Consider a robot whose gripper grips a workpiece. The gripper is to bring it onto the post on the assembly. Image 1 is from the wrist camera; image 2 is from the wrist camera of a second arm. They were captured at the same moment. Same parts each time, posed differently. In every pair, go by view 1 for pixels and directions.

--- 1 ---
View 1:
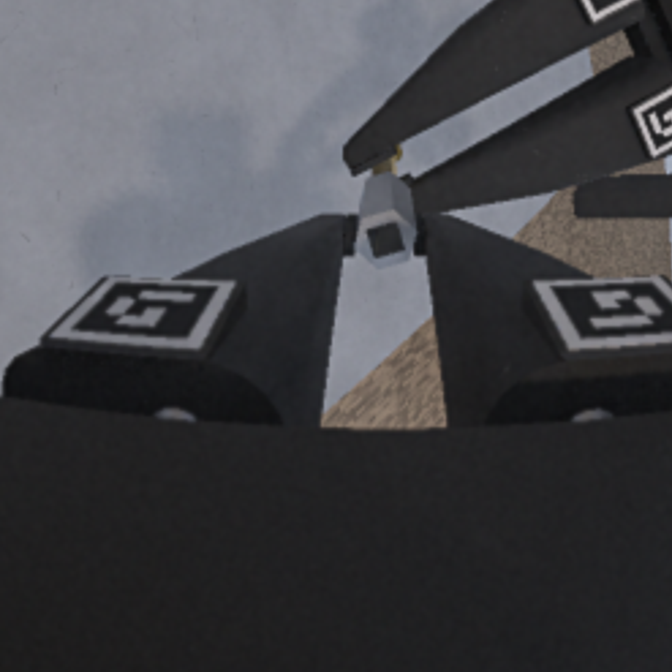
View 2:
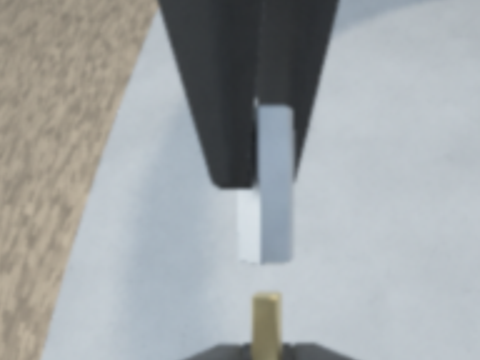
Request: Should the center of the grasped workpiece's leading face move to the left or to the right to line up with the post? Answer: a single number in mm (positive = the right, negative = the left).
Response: 0
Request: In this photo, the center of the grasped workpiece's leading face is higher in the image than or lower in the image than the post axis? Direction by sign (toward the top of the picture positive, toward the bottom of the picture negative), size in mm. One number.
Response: 0
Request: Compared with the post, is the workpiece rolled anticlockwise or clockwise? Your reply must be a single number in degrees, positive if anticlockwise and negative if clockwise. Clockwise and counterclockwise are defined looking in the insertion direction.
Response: 0

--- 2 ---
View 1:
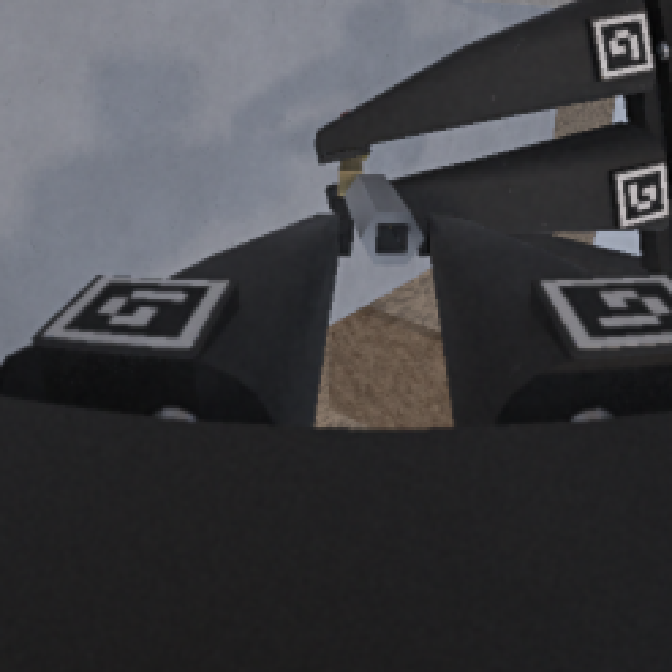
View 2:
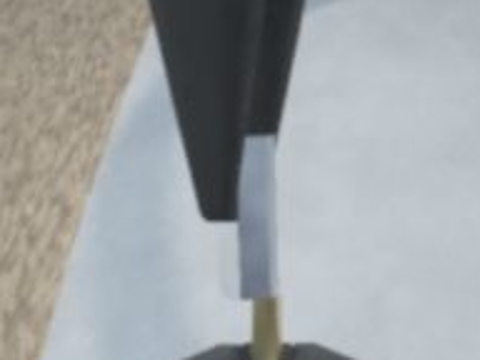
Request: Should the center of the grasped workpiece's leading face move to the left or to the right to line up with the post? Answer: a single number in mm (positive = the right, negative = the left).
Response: -5
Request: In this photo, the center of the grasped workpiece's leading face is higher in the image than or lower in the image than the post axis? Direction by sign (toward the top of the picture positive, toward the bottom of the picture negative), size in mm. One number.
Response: -3
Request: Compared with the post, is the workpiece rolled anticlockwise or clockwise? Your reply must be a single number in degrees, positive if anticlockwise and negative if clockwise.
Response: -3

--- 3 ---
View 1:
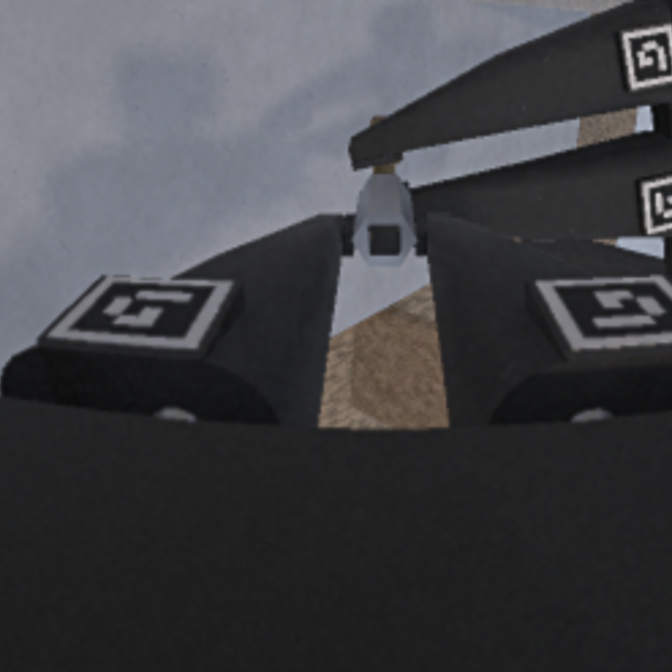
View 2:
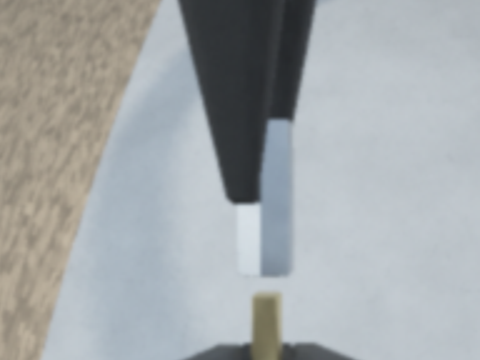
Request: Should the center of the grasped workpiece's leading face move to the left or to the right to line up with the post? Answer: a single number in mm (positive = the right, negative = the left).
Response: 0
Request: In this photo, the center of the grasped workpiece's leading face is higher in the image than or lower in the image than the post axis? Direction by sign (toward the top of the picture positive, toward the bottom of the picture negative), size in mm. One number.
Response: 0
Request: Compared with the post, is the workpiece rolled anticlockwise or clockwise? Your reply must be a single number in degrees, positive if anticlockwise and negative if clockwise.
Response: 0
